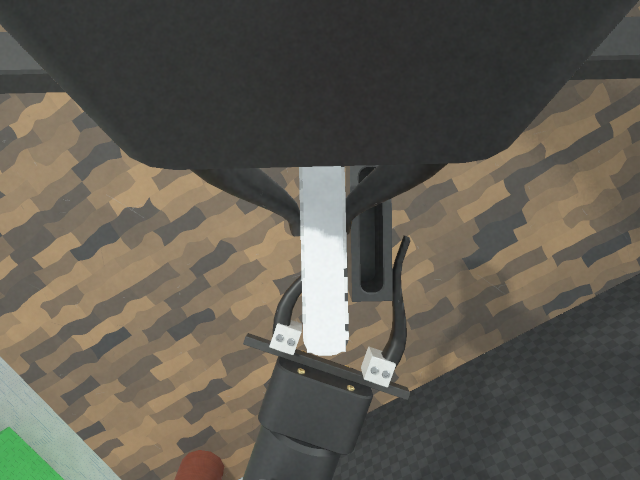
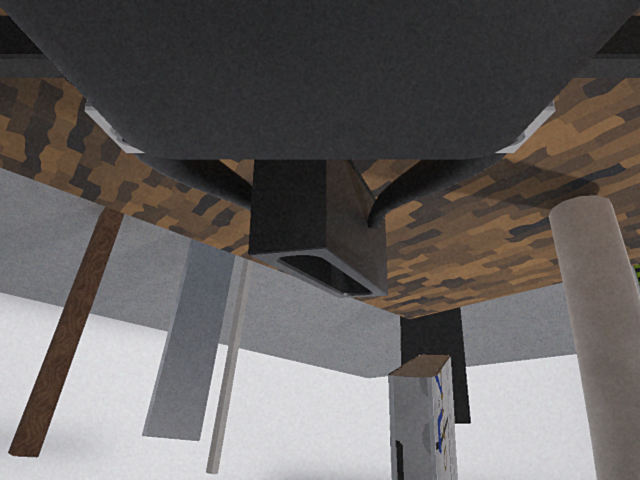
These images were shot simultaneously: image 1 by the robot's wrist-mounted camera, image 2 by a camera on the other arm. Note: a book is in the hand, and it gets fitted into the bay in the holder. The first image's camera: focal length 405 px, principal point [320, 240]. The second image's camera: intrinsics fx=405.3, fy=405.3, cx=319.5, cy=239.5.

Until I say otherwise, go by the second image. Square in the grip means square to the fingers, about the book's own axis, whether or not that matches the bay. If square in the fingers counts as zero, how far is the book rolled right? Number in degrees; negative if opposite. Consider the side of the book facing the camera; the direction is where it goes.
0
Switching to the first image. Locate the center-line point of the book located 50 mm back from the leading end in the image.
[319, 228]
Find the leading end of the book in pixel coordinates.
[317, 231]
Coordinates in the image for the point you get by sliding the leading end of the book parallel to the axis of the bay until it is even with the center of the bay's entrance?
[317, 227]
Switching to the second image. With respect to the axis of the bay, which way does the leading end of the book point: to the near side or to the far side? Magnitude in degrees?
Near side, 6 degrees
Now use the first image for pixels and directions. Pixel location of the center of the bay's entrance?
[371, 230]
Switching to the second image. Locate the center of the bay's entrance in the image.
[333, 280]
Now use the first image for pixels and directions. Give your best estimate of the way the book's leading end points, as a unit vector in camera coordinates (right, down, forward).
[-0.02, 0.00, 1.00]
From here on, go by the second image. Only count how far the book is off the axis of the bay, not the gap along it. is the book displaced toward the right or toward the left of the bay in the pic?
toward the right
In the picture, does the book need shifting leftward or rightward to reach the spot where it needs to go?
It needs shifting leftward.
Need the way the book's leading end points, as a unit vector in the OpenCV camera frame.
[0.00, -0.98, 0.20]
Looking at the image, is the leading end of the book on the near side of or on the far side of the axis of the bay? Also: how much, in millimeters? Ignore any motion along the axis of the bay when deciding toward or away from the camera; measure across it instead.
Near side, 5 mm
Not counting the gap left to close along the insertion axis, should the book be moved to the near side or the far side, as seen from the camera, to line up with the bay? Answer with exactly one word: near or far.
far
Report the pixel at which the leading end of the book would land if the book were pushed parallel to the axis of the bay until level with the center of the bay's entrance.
[420, 276]
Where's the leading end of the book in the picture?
[425, 363]
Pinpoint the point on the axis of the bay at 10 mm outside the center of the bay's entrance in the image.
[333, 305]
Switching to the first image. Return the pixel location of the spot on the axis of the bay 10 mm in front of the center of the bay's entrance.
[373, 231]
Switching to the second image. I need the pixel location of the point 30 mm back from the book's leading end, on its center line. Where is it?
[430, 456]
